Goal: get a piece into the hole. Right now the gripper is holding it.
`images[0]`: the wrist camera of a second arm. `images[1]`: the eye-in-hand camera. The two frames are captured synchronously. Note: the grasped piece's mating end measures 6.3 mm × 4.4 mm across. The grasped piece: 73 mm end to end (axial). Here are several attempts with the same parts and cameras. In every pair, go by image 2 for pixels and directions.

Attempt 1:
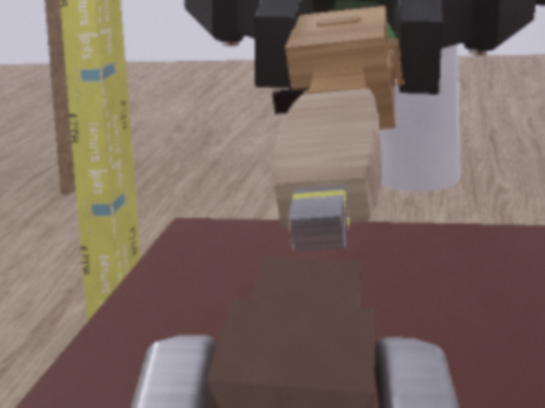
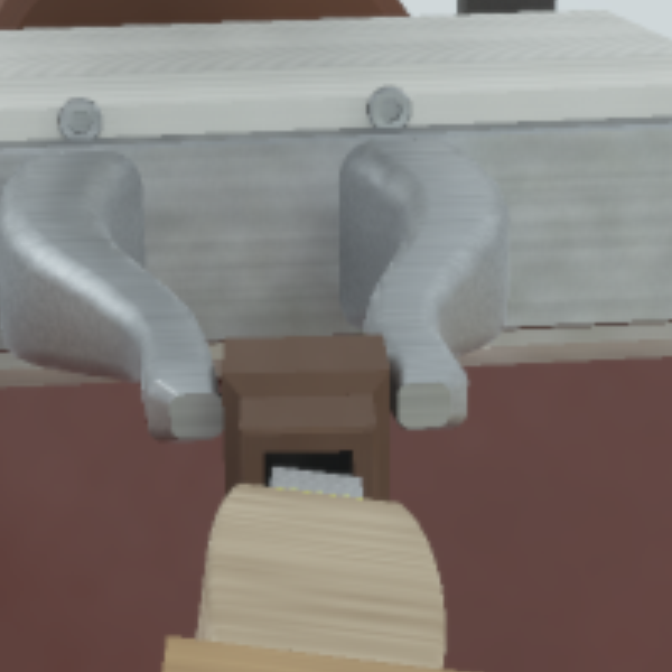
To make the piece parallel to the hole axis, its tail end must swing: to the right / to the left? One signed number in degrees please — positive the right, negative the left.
0
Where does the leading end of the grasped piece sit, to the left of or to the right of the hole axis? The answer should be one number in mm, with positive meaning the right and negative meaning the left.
+0.2
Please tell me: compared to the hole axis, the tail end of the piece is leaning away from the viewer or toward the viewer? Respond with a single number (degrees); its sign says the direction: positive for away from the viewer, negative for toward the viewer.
-1
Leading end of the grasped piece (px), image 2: (312, 499)
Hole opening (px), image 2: (309, 482)
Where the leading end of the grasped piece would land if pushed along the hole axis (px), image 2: (310, 460)
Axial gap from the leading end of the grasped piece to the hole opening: 9.4 mm

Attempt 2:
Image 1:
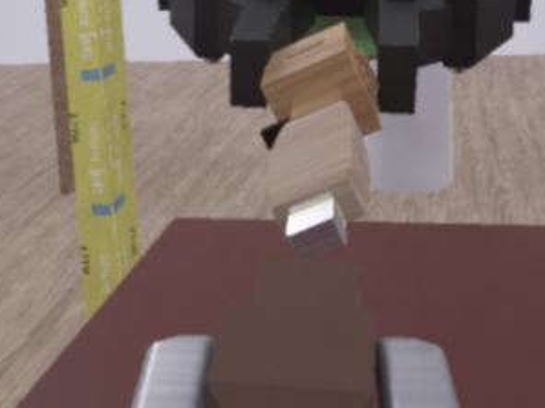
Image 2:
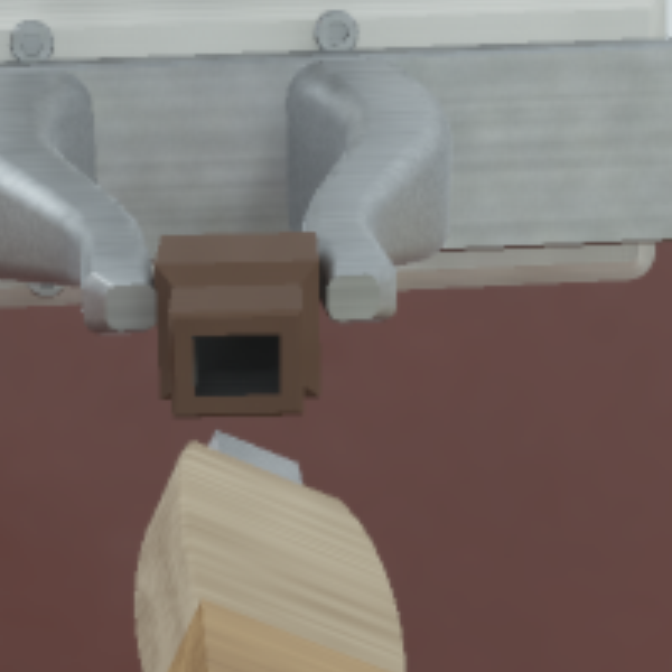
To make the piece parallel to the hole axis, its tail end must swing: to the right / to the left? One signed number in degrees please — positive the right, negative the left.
-3
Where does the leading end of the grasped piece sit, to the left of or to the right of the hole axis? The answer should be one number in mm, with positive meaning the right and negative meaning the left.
+0.9
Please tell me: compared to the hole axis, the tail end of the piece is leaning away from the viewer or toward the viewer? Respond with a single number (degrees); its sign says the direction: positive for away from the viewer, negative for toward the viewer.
+1
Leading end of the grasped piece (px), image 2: (244, 472)
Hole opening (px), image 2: (236, 365)
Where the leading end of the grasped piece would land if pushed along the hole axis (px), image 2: (246, 406)
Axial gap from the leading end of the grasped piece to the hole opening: 16.9 mm
